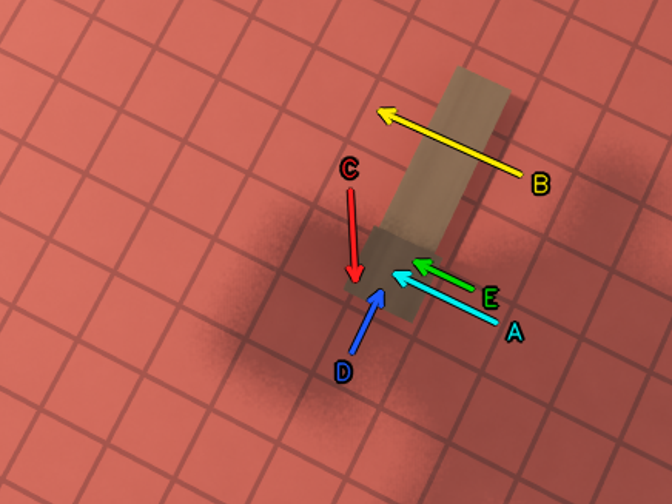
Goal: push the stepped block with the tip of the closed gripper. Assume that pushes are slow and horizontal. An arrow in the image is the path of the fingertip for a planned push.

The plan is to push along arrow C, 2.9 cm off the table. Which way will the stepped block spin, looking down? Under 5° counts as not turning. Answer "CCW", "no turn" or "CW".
CCW

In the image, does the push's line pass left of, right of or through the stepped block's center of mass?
Left of it

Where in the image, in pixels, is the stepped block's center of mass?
(415, 223)

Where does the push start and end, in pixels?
From (350, 190) to (355, 279)
